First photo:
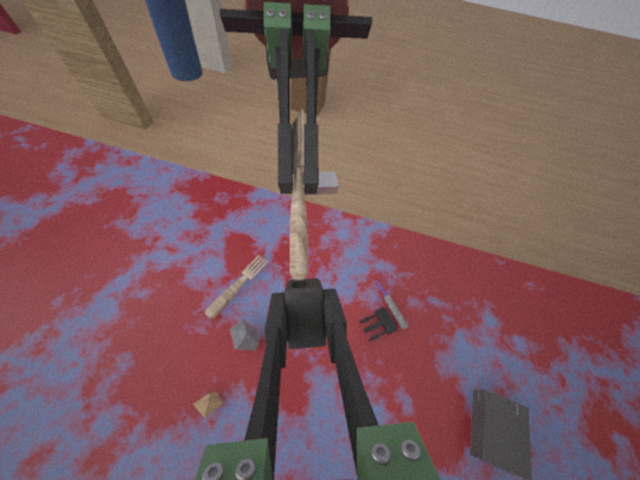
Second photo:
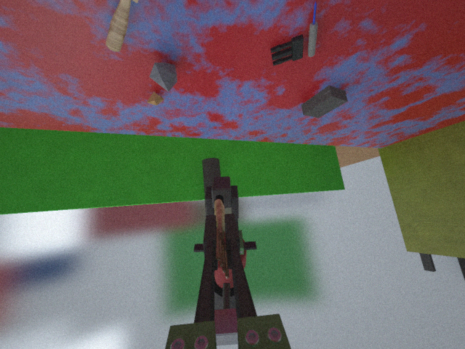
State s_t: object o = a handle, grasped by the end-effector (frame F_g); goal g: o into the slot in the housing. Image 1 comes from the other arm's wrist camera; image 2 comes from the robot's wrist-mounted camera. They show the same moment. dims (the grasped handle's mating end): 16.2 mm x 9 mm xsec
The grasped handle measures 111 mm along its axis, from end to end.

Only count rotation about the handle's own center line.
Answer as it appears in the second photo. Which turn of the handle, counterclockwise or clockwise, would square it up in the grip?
Clockwise
